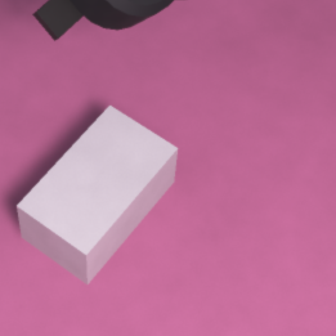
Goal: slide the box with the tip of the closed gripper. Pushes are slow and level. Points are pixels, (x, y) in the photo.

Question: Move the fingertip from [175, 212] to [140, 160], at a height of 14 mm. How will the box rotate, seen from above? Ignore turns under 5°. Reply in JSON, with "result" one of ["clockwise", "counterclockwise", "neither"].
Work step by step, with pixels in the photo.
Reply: In the photo, it goes mostly up.
The center of mass is at [98, 193].
The push's line passes right of the center of mass.
Pushing up, right of the center of mass, turns it counterclockwise.
Answer: {"result": "counterclockwise"}
